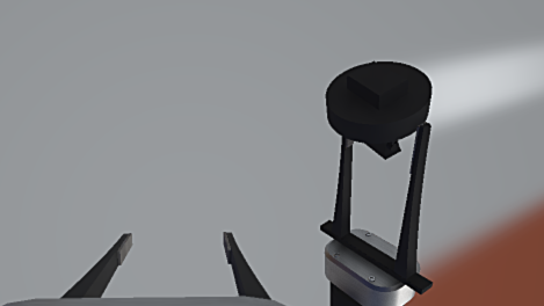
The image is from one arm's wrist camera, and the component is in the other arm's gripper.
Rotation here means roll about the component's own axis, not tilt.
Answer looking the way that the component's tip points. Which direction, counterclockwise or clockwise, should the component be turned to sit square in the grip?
clockwise

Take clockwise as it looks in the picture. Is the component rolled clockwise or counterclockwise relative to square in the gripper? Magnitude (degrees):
clockwise, 12 degrees

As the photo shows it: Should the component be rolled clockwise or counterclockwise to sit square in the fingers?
counterclockwise
